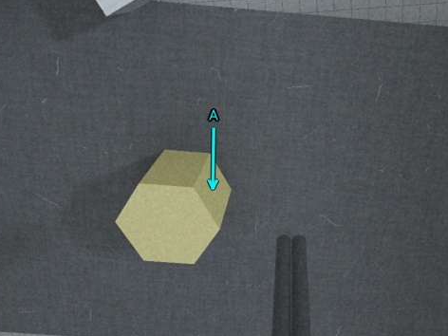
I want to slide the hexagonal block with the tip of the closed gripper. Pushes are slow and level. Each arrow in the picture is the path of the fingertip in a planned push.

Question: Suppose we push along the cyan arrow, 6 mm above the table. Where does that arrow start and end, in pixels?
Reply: From (213, 128) to (212, 188)

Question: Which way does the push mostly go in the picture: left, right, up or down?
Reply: down

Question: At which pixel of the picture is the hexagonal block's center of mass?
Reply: (178, 204)

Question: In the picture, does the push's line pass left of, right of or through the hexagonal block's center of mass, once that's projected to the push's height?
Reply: Right of it

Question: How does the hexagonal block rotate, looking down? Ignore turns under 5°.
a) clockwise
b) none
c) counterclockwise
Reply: a
